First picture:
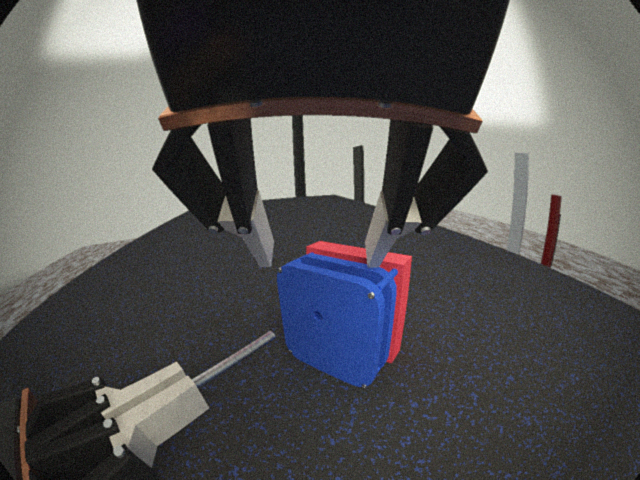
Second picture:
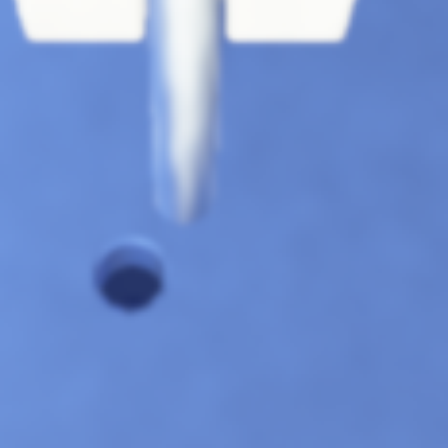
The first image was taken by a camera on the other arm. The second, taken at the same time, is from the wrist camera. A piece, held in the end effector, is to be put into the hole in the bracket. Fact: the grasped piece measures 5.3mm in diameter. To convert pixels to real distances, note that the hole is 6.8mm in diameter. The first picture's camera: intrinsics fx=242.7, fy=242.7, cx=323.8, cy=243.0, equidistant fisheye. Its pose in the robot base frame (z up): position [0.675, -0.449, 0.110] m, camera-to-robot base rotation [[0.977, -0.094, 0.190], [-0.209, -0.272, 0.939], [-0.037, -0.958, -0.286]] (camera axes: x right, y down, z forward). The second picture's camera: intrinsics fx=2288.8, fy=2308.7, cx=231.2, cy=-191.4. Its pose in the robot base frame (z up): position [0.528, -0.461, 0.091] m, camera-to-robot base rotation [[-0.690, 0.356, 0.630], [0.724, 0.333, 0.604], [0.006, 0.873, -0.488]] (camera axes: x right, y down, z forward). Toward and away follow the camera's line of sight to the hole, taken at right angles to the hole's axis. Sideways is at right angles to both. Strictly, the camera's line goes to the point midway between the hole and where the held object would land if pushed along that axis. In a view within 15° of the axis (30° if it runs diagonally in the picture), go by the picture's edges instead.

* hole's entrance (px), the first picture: (317, 316)
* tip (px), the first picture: (272, 334)
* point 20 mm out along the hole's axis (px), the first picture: (298, 331)
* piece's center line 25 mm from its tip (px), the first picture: (238, 357)
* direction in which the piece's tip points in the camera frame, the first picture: [0.58, -0.25, 0.77]
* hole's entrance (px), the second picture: (131, 274)
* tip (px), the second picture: (184, 194)
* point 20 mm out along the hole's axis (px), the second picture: (126, 206)
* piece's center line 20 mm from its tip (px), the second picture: (185, 105)
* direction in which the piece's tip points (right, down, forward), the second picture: [-0.02, 0.49, 0.87]
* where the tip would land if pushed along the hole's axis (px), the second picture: (184, 319)
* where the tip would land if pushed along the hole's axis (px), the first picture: (311, 308)

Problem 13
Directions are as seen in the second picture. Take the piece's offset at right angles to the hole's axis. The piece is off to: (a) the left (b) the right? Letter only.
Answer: b

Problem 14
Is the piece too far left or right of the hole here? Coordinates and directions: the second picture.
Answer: right

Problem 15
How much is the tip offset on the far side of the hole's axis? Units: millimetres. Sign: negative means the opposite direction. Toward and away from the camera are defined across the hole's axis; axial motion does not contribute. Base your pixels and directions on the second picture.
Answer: -5

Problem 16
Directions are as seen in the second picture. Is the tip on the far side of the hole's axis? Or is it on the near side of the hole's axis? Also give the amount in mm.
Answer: 5 mm to the near side

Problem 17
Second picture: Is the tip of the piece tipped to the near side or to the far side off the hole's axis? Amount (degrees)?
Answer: 0°

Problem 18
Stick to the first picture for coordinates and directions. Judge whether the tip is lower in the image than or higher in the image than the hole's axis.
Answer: higher

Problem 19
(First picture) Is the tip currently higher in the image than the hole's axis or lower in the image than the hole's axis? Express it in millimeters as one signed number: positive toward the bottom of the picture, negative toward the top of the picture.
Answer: -7
